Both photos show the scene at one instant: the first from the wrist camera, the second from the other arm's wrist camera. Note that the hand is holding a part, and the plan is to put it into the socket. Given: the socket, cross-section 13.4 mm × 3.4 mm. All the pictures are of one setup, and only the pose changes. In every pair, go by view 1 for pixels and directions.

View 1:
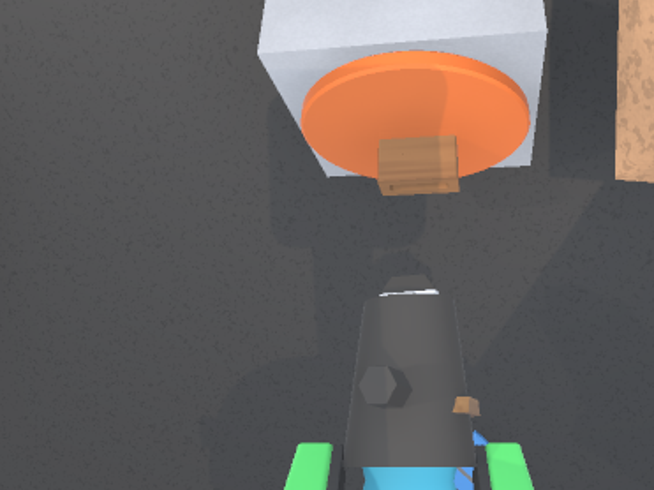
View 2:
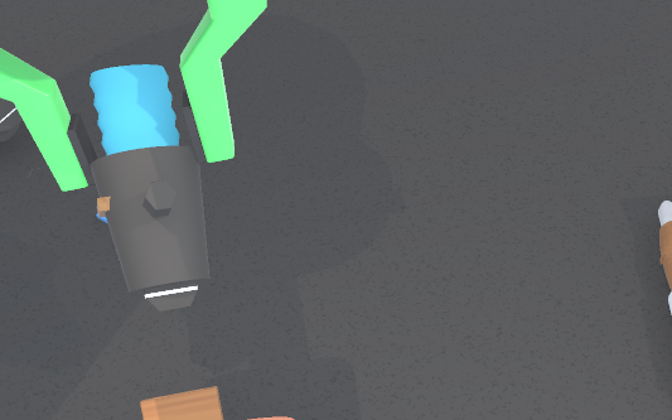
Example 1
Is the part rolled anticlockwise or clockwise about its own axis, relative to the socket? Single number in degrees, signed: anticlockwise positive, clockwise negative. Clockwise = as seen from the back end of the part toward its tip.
10.5
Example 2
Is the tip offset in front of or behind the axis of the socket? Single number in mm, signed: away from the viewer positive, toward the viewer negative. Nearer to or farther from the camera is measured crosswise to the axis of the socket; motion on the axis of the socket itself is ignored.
2.5
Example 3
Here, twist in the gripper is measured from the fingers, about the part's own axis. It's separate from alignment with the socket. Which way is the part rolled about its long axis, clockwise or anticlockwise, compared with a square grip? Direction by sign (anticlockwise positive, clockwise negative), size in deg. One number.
17.7
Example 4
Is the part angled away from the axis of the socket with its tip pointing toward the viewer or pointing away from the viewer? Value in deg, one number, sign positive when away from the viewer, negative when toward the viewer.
-0.1
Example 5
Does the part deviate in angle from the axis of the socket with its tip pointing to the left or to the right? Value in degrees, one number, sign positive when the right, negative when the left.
0.0

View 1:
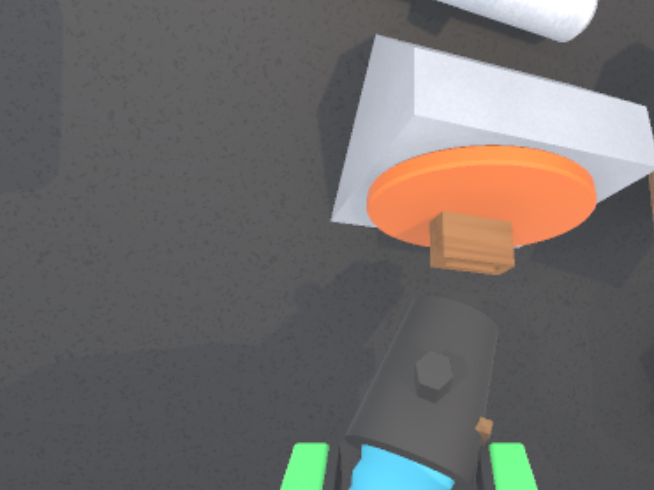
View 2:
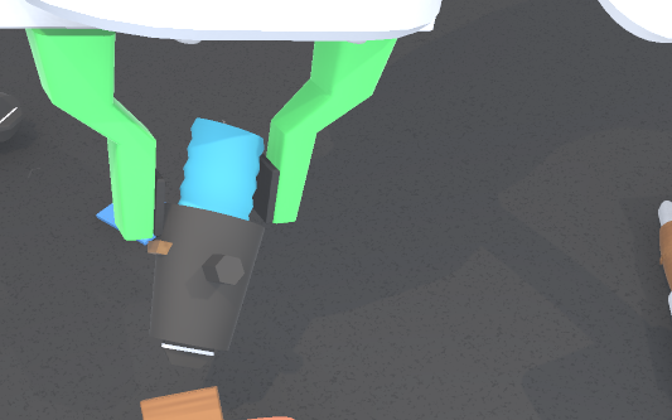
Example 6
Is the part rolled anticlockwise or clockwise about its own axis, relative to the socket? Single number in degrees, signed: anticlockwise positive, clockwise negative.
22.1
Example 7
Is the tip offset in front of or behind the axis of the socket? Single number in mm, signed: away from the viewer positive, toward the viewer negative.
-0.4
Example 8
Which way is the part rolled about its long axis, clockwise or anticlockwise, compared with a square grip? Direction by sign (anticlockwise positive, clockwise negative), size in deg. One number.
-1.8
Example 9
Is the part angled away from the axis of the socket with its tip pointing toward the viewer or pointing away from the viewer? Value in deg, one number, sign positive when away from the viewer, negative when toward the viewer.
12.3
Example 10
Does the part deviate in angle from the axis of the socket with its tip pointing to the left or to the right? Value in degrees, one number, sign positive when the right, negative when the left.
18.3

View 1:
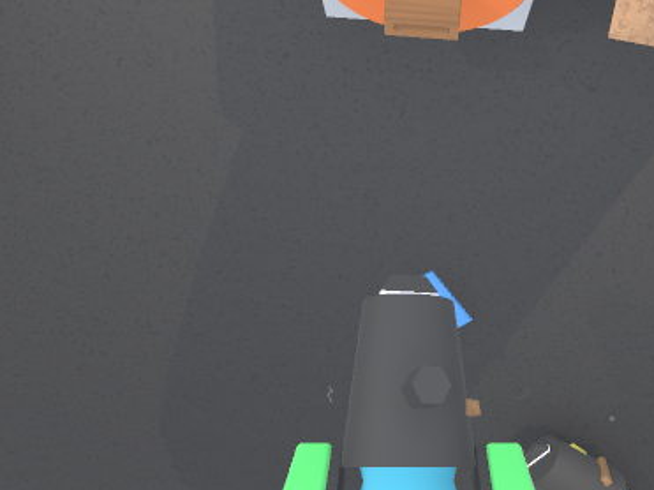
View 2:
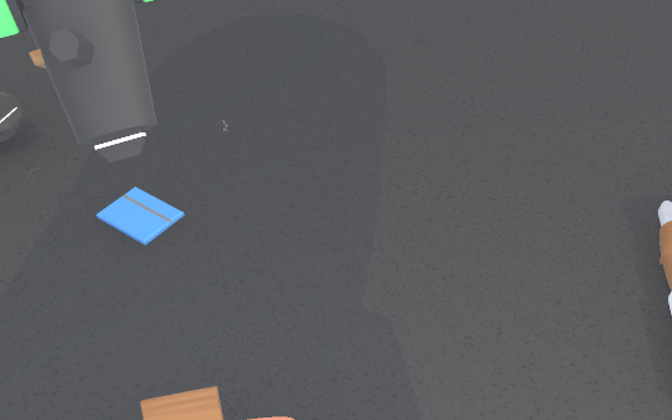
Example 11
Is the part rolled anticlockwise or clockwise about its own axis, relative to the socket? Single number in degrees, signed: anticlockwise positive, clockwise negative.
-12.9
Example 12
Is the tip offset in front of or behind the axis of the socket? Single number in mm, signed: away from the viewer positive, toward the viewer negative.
4.6
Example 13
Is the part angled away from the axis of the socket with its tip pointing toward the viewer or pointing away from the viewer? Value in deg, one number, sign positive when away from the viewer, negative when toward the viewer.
9.6
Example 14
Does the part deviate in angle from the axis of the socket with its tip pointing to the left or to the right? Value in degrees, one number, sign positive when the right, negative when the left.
-4.8

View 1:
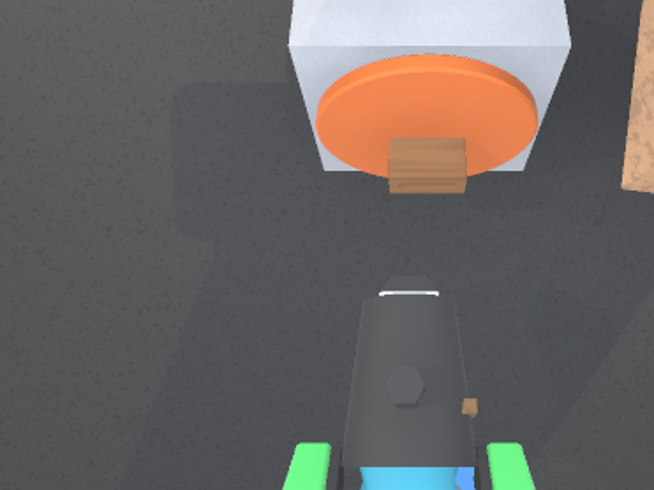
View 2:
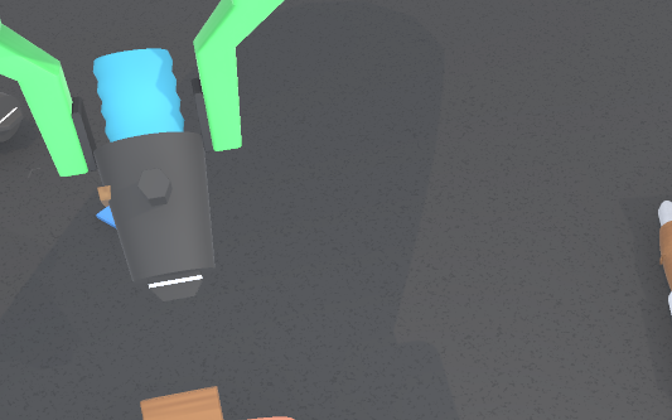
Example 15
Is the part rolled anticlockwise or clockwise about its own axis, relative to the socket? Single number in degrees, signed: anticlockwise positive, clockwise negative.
2.3
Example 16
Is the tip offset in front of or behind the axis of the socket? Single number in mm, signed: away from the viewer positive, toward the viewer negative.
-1.3
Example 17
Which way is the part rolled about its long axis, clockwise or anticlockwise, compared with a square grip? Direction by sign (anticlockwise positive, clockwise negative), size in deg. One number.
2.3
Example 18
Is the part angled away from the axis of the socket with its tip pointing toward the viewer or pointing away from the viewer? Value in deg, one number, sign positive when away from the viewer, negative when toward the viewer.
0.0
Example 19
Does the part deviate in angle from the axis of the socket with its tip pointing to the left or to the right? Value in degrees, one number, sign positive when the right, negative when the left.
0.0
